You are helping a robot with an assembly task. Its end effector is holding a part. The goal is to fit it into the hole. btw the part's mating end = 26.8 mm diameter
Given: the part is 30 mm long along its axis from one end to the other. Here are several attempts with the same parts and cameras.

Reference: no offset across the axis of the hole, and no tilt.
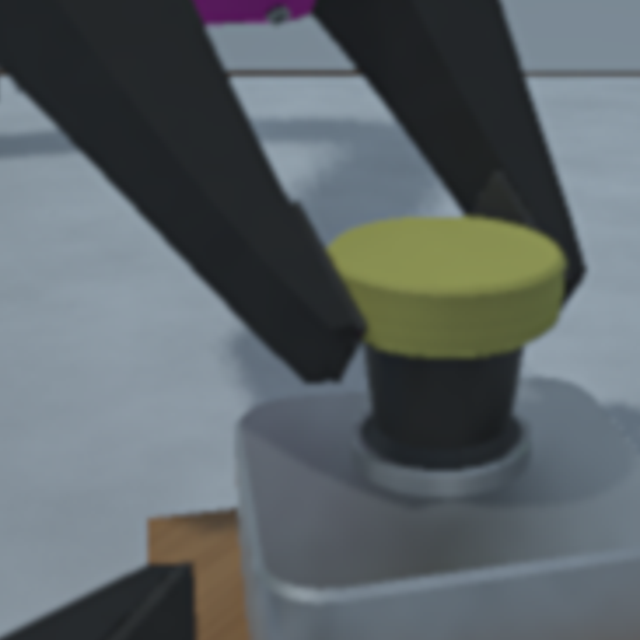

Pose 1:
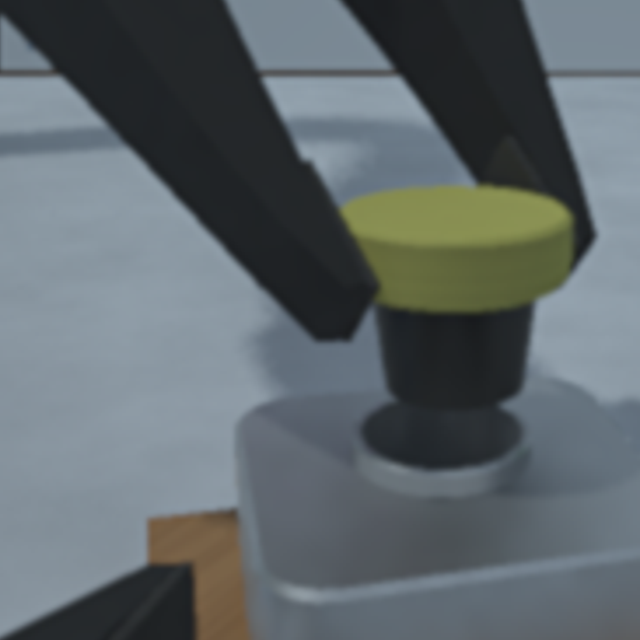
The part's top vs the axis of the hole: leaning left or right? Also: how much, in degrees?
left, 2 degrees
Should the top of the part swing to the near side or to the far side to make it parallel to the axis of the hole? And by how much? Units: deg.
near side, 3 degrees

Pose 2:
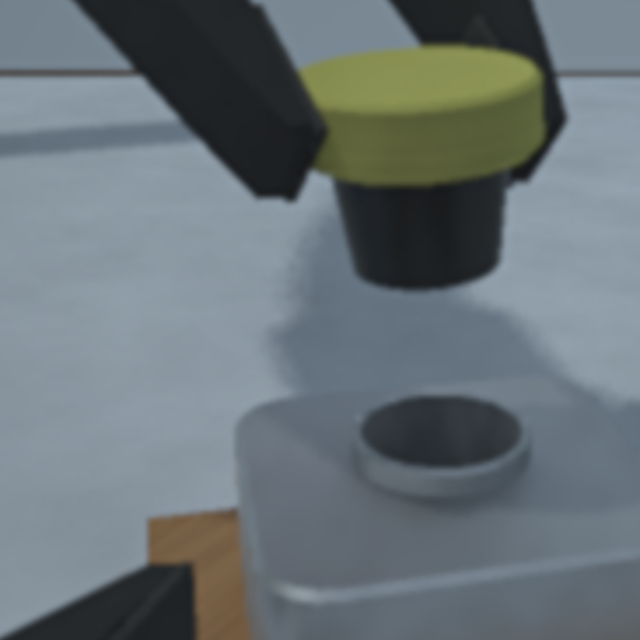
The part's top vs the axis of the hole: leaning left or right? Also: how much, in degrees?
left, 5 degrees
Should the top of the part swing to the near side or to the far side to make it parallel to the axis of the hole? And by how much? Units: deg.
far side, 4 degrees

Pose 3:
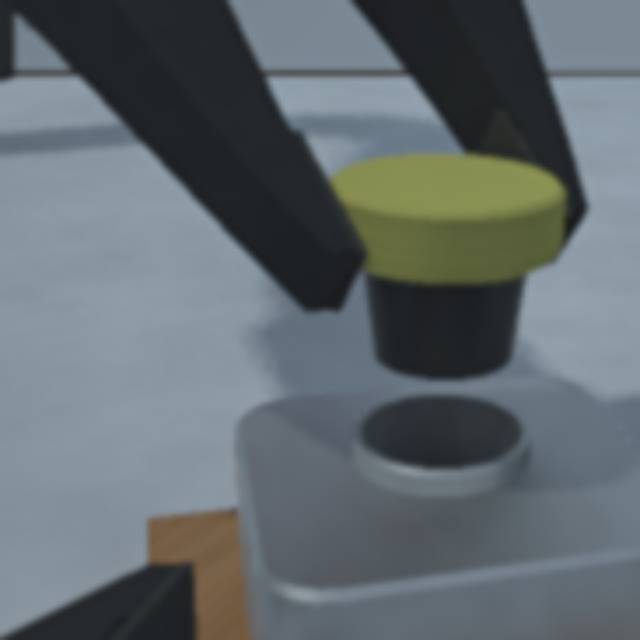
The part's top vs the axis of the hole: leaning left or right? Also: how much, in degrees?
0 degrees
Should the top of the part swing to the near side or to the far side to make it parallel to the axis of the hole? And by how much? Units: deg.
0 degrees

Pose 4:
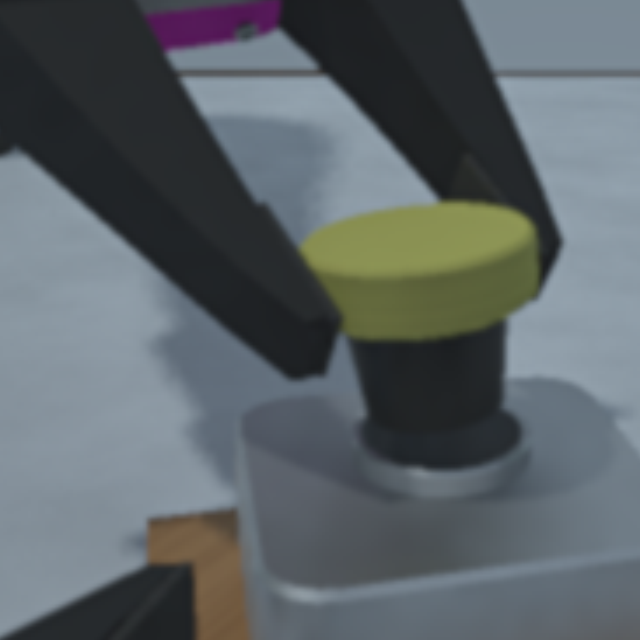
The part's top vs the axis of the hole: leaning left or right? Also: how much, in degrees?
left, 7 degrees
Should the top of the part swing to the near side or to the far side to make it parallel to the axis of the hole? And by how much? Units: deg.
near side, 1 degree

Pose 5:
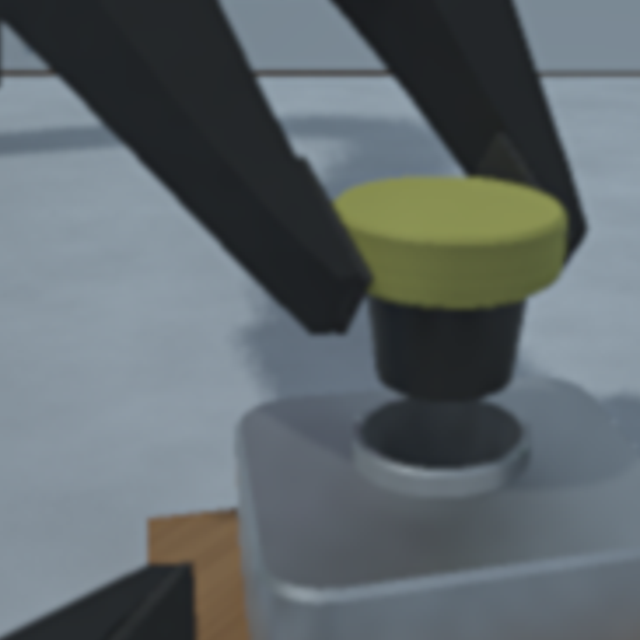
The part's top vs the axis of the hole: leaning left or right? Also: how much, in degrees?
0 degrees
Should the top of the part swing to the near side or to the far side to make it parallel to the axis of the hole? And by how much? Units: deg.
0 degrees

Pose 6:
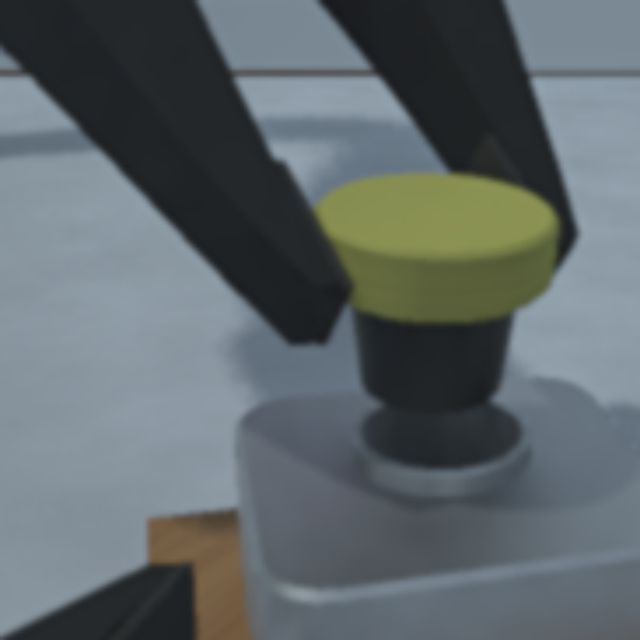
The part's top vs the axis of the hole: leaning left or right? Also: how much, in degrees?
right, 1 degree
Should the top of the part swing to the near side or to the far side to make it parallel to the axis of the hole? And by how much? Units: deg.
far side, 3 degrees

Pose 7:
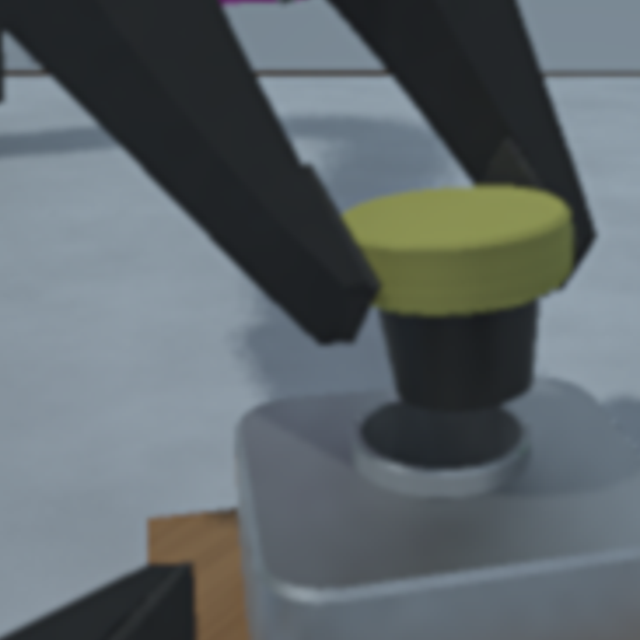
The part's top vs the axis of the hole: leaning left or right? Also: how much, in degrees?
left, 5 degrees
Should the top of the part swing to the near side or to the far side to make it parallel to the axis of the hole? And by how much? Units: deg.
near side, 2 degrees
